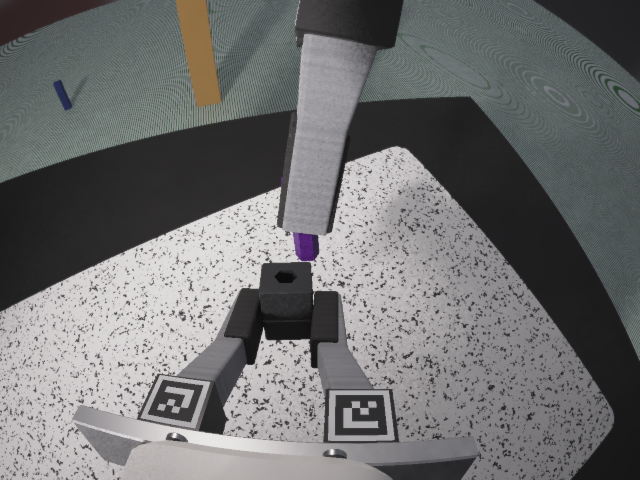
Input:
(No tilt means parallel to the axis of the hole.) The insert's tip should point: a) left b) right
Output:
a
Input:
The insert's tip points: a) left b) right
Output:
b
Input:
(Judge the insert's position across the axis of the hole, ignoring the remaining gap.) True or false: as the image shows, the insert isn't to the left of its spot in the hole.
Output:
True
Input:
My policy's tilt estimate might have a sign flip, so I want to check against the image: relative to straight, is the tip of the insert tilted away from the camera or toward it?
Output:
The tip is tilted away from the camera.
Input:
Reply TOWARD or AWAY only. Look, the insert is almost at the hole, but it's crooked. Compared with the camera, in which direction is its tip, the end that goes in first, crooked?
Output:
AWAY
